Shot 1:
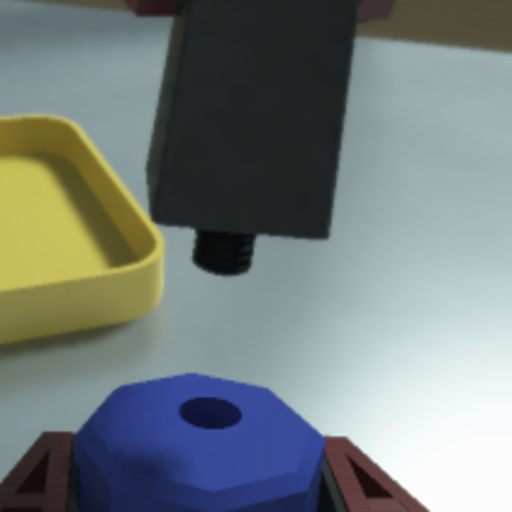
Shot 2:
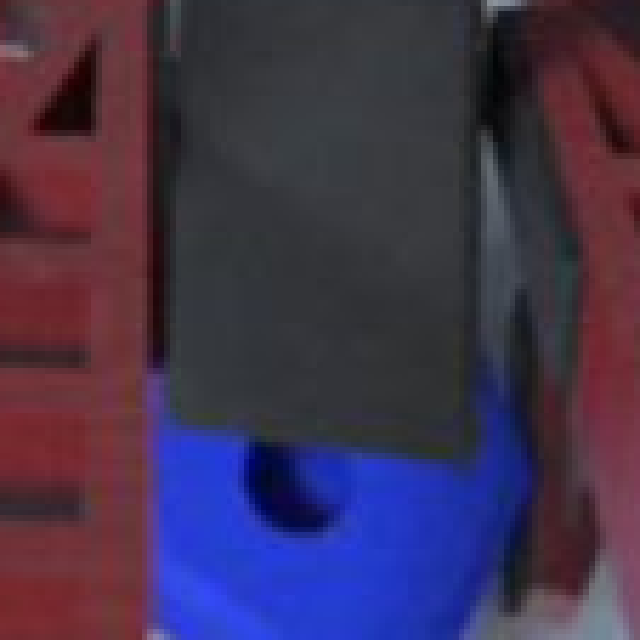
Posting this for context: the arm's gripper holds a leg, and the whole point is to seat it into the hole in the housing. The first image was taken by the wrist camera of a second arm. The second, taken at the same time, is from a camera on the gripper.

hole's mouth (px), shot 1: (210,412)
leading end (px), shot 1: (221,264)
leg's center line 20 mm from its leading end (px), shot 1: (239,145)
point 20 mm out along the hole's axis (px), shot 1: (216,304)
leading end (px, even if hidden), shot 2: (322,350)
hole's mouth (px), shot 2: (297,475)
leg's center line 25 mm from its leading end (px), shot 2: (327,204)
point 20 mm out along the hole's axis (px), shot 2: (314,399)
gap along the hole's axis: 27.7 mm
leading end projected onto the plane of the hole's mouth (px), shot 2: (297,459)
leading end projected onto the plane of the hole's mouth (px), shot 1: (211,417)

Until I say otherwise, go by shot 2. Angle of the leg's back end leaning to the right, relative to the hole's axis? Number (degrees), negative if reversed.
-5

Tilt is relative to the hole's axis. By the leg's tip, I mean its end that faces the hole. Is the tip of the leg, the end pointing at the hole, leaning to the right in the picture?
Yes

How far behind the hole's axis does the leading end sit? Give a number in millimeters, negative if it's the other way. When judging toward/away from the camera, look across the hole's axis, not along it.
+1.4

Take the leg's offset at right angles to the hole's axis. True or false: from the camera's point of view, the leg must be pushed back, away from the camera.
False

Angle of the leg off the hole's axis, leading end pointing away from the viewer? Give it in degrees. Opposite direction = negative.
-4

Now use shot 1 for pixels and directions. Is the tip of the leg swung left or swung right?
It's swung left.

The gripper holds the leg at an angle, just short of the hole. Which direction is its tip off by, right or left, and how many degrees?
Left, 5 degrees
